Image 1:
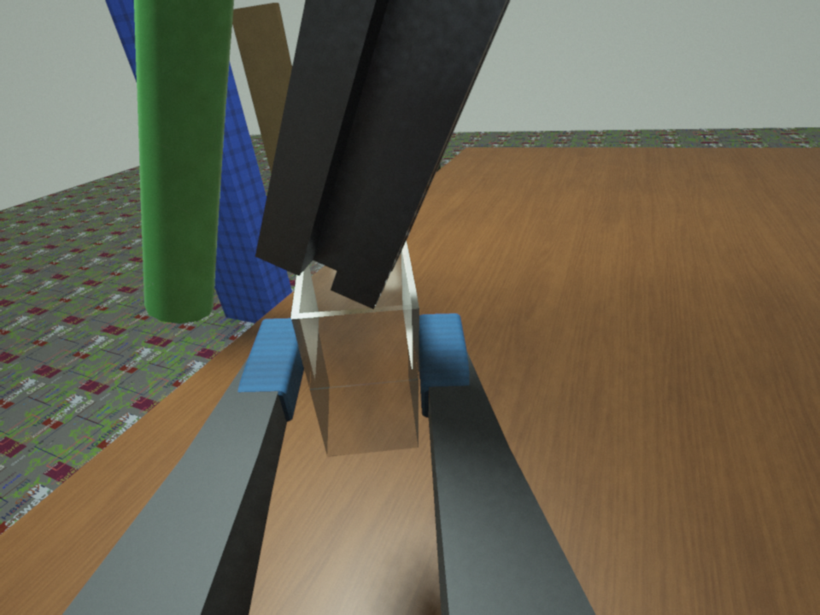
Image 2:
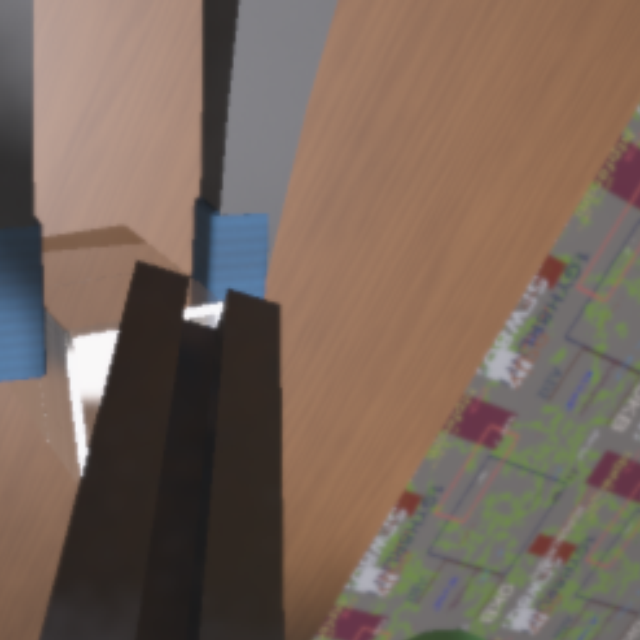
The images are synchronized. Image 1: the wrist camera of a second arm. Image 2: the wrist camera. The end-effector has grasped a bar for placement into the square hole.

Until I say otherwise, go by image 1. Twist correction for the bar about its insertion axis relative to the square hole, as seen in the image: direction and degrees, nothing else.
counterclockwise 19°

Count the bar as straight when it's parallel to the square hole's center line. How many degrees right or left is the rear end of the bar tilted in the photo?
22° right.

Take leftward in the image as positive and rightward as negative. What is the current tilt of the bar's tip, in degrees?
22°

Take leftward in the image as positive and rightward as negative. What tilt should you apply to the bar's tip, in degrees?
-22°

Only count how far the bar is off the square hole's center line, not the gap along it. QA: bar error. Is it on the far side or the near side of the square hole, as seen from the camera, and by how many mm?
Near side, 9.9 mm

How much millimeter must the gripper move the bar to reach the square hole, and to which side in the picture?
3.0 mm to the right

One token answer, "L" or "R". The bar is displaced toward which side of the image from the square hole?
L

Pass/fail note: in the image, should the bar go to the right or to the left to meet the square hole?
To the right
